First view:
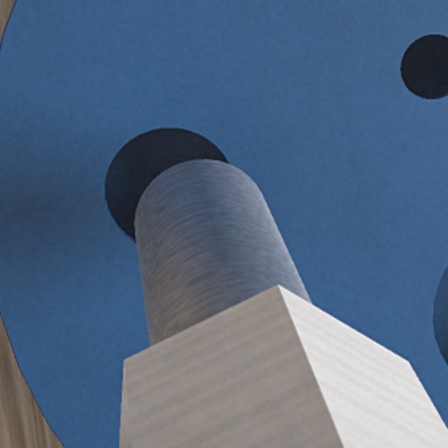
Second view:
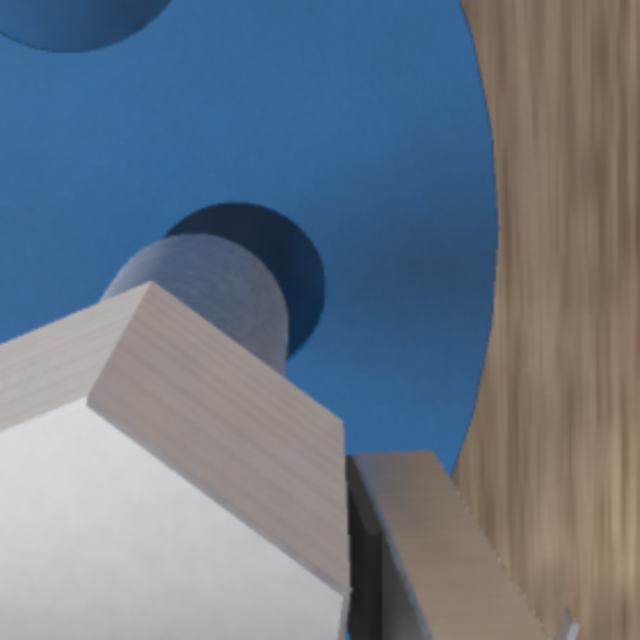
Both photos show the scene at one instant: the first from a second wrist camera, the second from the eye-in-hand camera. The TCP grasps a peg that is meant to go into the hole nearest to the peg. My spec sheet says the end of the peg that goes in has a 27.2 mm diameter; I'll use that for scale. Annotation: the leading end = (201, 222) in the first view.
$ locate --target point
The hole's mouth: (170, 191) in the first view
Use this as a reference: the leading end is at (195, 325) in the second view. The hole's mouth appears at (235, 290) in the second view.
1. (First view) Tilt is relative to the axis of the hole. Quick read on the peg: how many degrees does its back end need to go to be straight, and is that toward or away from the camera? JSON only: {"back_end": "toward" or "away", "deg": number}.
{"back_end": "toward", "deg": 4}
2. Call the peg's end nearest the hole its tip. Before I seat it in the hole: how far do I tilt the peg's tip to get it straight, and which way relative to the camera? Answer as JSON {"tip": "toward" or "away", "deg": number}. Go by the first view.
{"tip": "away", "deg": 4}
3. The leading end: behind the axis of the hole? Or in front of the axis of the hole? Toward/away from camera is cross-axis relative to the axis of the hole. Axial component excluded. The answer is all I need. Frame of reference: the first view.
Behind
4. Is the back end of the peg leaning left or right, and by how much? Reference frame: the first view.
Right, 5°
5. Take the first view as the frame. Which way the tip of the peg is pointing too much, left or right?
It points too much to the left.
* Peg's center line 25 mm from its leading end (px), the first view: (215, 271)
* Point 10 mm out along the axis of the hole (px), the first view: (170, 204)
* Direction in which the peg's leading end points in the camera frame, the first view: [-0.18, -0.35, 0.92]
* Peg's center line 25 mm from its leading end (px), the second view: (180, 366)
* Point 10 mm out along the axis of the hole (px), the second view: (237, 307)
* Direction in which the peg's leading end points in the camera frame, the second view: [0.13, -0.10, 0.99]
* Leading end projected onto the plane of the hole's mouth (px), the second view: (195, 286)
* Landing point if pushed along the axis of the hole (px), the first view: (199, 193)
